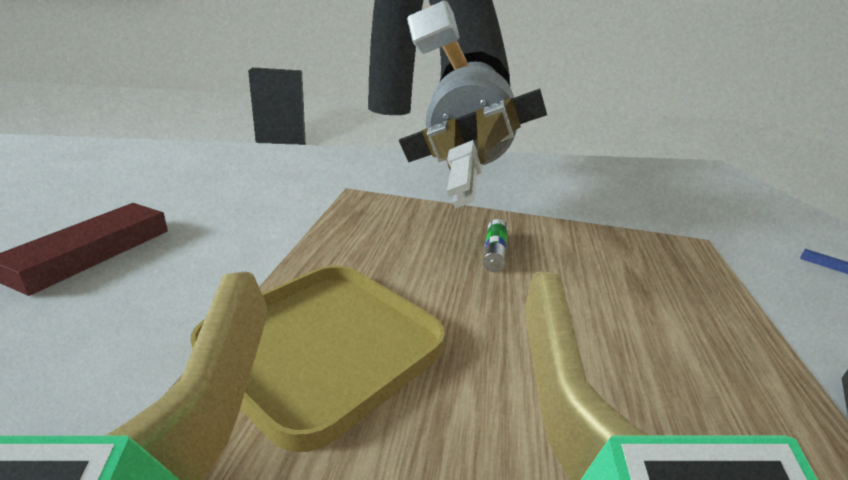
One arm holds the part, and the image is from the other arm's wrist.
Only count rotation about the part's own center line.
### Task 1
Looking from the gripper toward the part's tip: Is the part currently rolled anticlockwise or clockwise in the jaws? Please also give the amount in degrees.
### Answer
clockwise, 3.1°
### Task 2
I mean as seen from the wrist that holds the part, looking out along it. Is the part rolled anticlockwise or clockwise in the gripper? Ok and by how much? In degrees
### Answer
clockwise, 3.1°
